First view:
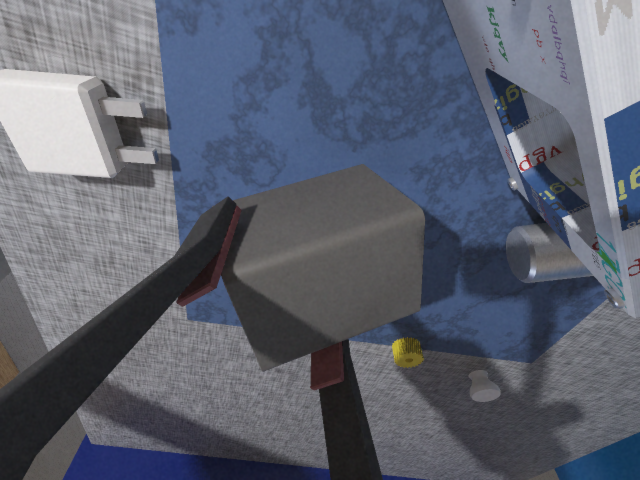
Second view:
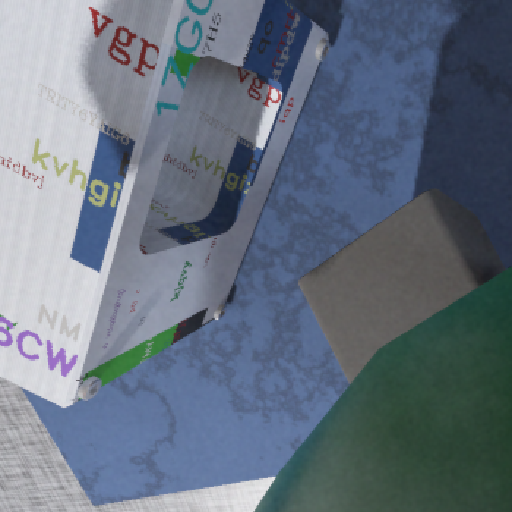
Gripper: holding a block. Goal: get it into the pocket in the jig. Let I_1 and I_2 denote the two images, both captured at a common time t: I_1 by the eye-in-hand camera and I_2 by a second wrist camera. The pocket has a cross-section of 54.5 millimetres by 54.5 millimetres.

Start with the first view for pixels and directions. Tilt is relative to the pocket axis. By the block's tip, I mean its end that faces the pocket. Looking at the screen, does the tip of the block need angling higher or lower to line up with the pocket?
Higher

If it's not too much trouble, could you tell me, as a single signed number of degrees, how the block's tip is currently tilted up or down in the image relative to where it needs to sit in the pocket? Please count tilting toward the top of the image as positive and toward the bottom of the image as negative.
-8°

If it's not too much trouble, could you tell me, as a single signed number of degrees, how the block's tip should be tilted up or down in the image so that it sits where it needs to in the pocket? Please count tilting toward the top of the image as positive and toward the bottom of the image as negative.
+8°

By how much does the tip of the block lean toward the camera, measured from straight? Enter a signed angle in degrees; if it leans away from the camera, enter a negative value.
-34°

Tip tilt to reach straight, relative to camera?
34° toward the camera.

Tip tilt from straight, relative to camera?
34° away from the camera.

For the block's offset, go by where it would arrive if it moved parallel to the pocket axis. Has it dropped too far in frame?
Yes

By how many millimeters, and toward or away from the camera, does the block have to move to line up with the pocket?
5 mm toward the camera.
